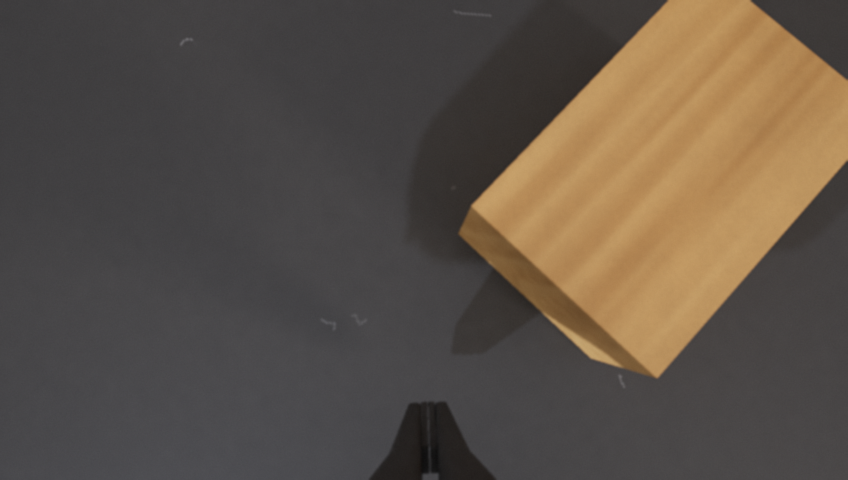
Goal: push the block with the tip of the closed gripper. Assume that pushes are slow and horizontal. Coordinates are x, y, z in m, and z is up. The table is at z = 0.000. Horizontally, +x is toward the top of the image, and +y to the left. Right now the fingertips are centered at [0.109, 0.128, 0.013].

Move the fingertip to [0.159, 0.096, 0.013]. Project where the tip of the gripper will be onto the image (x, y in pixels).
[563, 193]

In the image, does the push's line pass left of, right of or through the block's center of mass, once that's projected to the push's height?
Left of it

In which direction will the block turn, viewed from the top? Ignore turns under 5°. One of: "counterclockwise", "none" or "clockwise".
clockwise

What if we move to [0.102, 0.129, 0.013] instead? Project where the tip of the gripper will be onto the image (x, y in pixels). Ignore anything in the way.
[422, 445]
